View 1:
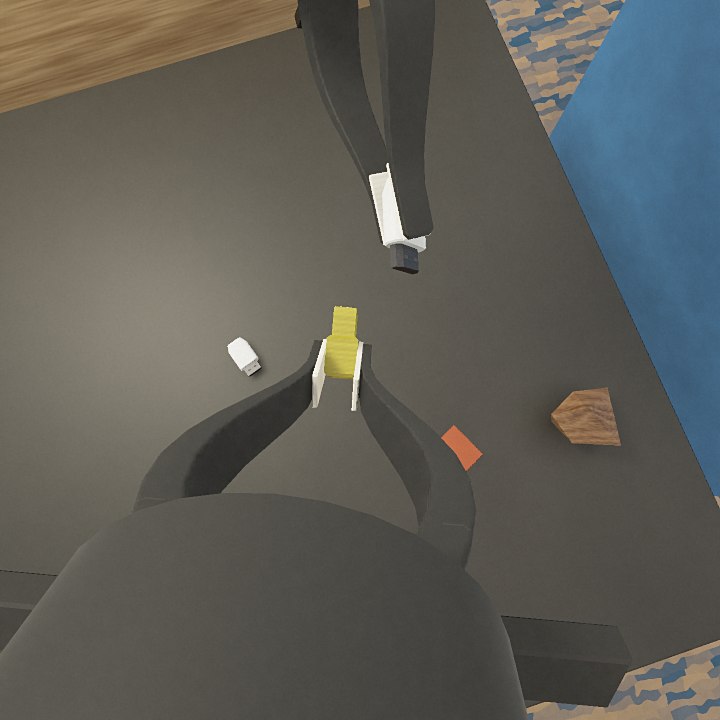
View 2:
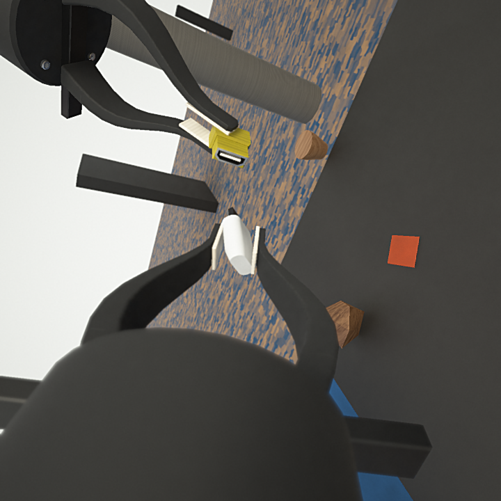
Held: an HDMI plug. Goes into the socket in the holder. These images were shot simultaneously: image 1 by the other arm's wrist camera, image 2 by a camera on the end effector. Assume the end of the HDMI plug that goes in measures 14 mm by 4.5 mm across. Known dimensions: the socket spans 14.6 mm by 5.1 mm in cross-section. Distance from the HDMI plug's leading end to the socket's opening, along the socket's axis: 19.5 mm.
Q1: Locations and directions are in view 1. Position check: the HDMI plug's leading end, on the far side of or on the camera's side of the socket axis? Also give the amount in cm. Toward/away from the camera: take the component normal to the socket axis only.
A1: 1.04 cm to the far side
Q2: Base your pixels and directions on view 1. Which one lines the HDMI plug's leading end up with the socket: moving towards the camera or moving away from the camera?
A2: Towards
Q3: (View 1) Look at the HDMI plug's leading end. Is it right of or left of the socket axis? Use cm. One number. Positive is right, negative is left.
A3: 2.11
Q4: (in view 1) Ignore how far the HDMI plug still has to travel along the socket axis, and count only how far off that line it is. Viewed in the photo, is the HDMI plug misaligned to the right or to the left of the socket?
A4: Right
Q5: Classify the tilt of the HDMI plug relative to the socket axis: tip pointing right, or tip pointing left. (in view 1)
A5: Right
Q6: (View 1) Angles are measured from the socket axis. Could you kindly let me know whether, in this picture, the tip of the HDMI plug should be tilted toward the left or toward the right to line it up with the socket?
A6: The tip should be tilted toward the left.
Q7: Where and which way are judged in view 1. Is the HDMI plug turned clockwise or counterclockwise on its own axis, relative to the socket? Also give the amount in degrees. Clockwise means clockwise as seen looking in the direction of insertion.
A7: 41° clockwise
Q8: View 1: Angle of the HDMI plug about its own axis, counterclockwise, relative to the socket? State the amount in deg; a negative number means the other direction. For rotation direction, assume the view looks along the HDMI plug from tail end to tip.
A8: -41
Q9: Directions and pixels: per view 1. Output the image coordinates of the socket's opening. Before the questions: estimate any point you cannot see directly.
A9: [346, 311]
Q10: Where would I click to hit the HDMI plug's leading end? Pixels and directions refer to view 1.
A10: [406, 270]
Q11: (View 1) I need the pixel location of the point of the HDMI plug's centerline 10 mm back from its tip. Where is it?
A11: [405, 245]
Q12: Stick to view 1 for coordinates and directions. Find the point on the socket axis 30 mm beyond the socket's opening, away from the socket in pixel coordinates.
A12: [353, 230]
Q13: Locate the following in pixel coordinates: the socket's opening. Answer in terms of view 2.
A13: [230, 158]
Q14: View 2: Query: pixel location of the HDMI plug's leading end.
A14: [234, 217]
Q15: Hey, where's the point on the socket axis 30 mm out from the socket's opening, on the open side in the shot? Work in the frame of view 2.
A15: [232, 197]
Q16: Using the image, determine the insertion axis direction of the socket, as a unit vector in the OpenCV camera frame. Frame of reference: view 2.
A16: [-0.07, -0.78, 0.62]
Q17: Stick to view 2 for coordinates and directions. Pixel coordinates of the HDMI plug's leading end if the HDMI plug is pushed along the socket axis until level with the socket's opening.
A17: [233, 192]
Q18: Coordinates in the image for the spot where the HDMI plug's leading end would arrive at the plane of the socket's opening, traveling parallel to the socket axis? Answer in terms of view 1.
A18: [402, 320]
